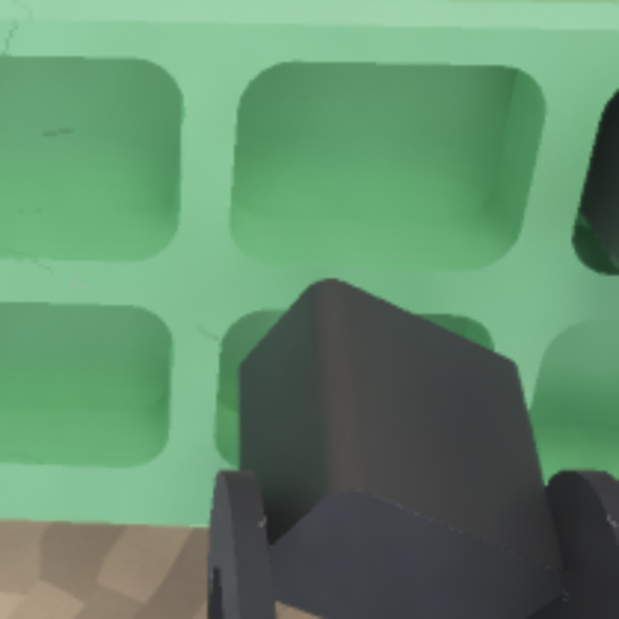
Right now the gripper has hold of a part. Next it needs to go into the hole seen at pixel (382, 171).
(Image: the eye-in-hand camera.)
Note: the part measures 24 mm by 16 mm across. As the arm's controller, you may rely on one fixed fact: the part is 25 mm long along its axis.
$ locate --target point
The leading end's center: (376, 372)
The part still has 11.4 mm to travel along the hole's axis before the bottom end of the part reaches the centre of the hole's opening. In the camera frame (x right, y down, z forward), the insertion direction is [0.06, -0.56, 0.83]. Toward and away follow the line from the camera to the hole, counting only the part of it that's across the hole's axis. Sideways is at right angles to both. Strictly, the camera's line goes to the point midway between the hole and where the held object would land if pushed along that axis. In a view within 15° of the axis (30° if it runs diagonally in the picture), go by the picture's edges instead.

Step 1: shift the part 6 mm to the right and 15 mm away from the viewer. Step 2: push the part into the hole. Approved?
Not yet. That move goes the wrong way. Tilt the part's tail end 6.0° to the right and 12.7° toward the viewer, pivoting on its leading end. Roll it 27.8° anticlockwise, as seen from its tail end. Move the part 6 mm to the right and 15 mm toward the viewer. Then push it straight in.
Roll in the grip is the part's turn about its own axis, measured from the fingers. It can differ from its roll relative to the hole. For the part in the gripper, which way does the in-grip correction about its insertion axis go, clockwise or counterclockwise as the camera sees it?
counterclockwise
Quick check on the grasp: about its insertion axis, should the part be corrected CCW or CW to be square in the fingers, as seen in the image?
CCW
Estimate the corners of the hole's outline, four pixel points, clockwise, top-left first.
(240, 60), (556, 66), (512, 272), (226, 264)
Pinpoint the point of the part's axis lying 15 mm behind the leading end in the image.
(390, 491)
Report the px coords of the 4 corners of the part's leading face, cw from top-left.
(321, 270), (529, 367), (423, 461), (227, 377)
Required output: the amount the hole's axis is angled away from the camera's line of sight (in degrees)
23.7
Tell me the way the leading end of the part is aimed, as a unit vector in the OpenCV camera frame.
[0.07, -0.74, 0.67]
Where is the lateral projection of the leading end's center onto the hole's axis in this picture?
(400, 219)
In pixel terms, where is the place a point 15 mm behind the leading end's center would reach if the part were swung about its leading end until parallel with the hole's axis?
(399, 461)
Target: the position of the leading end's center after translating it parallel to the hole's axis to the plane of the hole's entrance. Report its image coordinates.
(361, 316)
